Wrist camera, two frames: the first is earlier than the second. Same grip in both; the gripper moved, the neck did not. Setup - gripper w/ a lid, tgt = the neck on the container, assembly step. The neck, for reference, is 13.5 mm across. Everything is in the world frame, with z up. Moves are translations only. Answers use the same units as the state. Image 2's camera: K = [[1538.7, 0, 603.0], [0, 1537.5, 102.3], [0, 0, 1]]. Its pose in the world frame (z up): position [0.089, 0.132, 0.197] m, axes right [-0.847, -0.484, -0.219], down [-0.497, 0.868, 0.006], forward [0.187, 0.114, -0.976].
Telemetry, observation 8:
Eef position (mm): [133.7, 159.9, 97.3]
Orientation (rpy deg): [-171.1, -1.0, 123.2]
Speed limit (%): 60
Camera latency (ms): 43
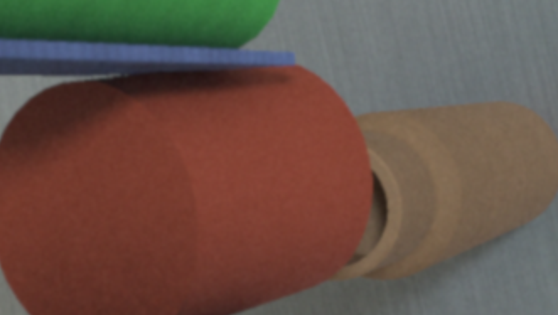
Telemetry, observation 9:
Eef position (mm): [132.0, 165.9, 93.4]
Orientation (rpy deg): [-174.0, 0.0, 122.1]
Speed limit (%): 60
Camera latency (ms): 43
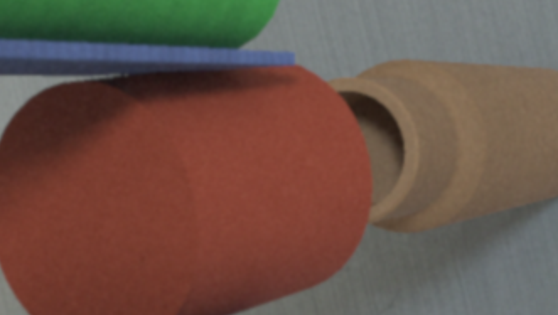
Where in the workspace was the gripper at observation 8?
[133.7, 159.9, 97.3]

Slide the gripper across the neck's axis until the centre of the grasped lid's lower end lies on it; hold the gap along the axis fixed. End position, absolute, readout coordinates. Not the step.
[133.6, 165.4, 93.4]

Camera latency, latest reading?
43 ms
